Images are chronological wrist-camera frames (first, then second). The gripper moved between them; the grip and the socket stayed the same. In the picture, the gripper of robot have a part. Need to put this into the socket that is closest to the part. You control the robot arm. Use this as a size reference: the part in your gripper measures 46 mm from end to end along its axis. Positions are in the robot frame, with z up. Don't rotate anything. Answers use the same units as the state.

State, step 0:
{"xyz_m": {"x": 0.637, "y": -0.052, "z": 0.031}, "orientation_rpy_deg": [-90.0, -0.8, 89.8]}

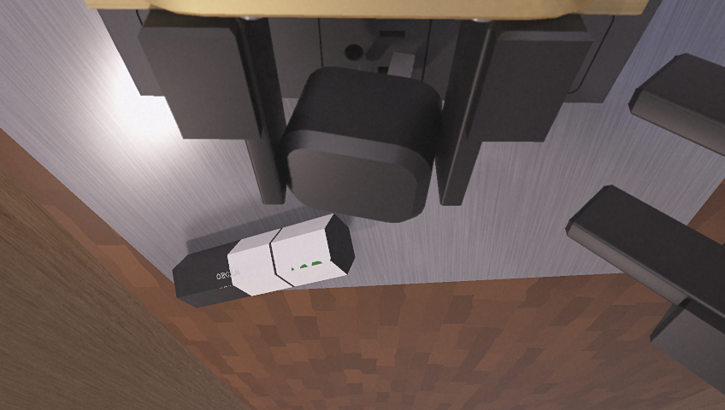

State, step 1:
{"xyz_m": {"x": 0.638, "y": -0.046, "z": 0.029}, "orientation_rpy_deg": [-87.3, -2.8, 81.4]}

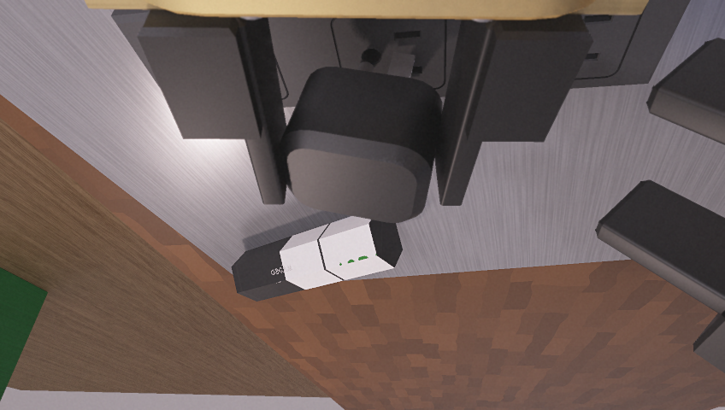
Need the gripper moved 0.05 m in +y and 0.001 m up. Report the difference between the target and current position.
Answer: {"x": 0.000, "y": 0.050, "z": 0.001}
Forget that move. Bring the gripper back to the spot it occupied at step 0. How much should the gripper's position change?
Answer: {"x": -0.001, "y": -0.006, "z": 0.002}
